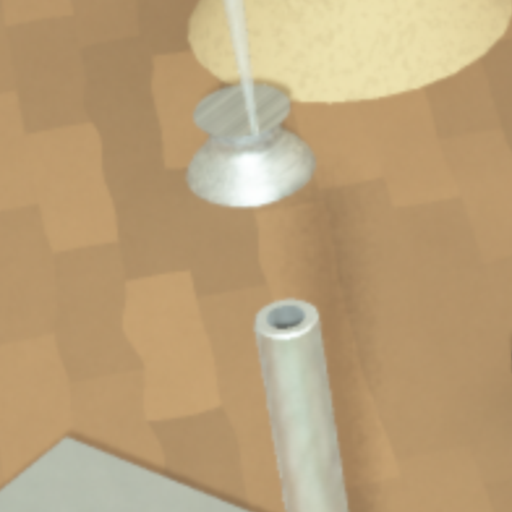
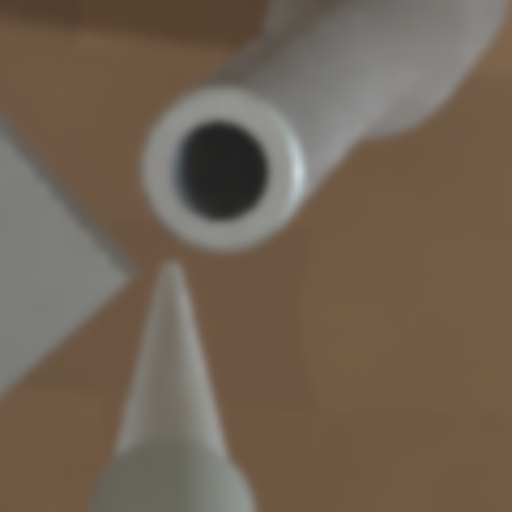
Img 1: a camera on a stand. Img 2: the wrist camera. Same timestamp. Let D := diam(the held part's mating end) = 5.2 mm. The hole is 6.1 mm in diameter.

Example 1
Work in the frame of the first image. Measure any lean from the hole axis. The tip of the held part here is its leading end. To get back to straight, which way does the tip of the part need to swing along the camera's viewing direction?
Toward the camera
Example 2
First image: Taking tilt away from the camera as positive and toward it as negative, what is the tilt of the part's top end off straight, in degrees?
-9°
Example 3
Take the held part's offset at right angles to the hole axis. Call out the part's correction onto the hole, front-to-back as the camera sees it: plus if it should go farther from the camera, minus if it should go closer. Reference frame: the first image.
+3 mm
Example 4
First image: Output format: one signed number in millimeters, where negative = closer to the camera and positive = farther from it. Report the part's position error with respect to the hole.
-3
